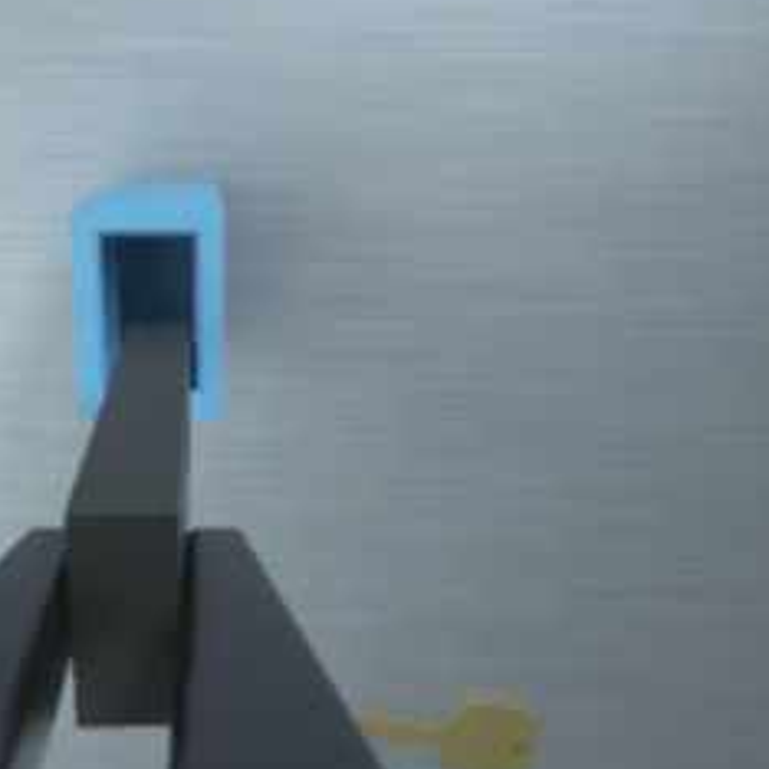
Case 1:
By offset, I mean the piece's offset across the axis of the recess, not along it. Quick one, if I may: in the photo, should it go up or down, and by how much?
Up, 7 mm
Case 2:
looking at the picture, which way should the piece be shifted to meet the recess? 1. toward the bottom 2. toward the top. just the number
2
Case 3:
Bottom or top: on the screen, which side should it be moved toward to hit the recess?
top
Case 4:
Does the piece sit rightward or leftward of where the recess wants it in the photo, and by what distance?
Rightward, 2 mm
